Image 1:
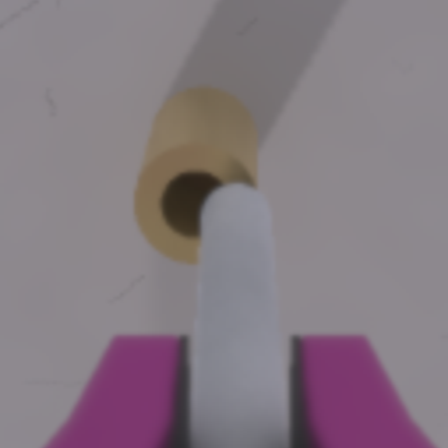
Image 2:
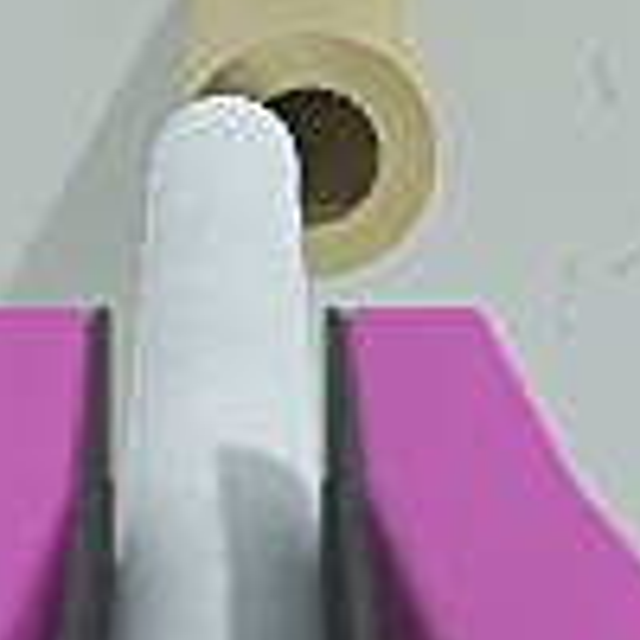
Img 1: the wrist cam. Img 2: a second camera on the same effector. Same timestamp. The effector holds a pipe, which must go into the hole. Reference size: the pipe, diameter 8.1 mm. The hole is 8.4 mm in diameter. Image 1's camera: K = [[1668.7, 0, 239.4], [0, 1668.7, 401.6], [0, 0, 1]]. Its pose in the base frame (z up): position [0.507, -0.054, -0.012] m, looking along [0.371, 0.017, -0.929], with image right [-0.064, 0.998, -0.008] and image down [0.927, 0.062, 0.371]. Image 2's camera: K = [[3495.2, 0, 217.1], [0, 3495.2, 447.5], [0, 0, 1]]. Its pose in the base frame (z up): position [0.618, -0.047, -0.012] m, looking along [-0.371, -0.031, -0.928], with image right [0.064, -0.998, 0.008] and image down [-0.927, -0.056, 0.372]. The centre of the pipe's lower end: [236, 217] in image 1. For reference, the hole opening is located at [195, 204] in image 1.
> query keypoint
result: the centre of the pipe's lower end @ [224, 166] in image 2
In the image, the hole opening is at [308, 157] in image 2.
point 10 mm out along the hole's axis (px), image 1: [193, 227]
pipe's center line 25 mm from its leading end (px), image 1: [237, 292]
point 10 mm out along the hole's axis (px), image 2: [314, 211]
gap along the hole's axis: 3.4 mm
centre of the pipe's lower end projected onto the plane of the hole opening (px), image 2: [224, 148]
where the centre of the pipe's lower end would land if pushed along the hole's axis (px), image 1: [236, 209]
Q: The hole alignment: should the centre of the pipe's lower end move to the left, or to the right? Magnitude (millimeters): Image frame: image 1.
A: 4.9 mm left
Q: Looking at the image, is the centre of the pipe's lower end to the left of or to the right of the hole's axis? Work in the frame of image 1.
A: right
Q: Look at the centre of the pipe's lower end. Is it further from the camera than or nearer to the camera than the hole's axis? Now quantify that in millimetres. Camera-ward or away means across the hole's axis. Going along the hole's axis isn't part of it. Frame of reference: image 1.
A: 0.2 mm further
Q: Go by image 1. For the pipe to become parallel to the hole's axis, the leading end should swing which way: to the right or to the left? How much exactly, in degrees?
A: 1.0° right
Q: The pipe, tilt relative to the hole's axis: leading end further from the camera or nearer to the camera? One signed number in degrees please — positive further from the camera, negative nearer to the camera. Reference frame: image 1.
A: -2.5
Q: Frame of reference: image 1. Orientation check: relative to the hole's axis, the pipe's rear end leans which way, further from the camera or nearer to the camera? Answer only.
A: further
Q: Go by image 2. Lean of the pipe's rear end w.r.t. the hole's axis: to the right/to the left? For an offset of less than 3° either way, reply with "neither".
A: neither
